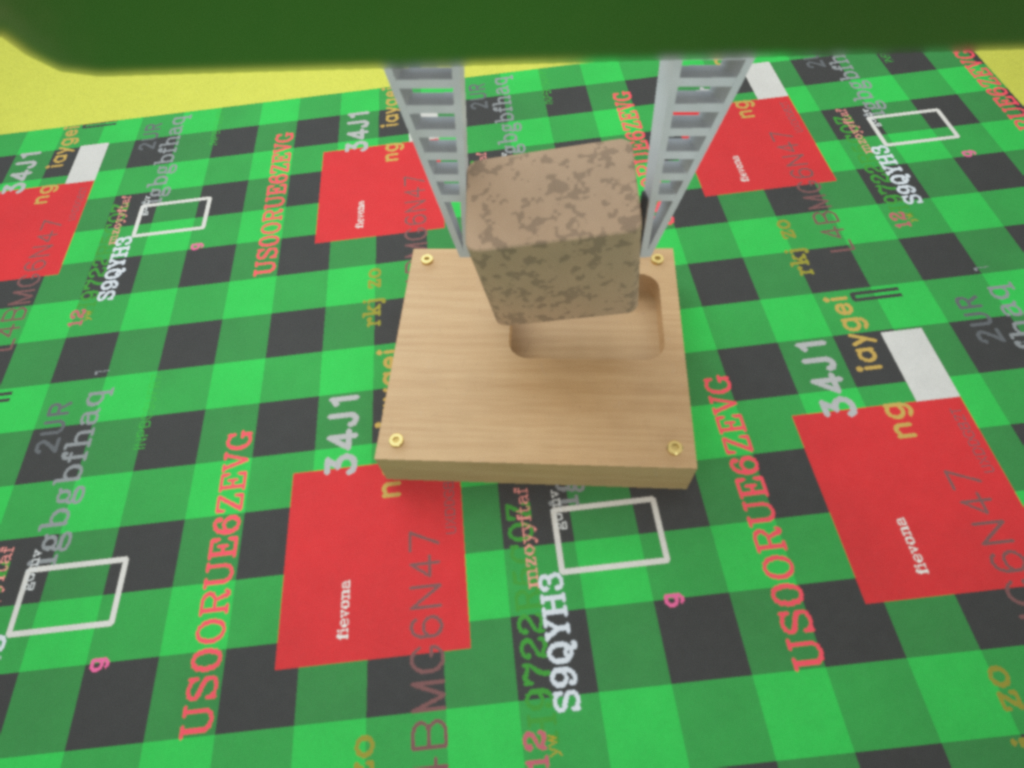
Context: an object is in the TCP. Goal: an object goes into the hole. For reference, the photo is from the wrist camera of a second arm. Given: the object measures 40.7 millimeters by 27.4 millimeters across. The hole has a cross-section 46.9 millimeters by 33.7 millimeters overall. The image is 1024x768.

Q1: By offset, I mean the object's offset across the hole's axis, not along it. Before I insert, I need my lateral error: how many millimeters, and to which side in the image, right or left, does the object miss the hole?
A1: 7.1 mm, left

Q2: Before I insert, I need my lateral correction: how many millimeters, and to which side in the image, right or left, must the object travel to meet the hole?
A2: 7.1 mm, right

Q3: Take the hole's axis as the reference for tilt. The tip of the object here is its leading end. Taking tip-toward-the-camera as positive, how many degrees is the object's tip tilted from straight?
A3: -9 degrees

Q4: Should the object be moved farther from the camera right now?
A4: No

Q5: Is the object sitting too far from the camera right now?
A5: Yes

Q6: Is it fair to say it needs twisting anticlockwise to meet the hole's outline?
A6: No

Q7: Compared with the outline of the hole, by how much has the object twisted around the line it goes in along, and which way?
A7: Anticlockwise, 3°.

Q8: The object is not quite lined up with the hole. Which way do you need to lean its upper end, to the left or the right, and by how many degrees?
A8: To the right, 6°
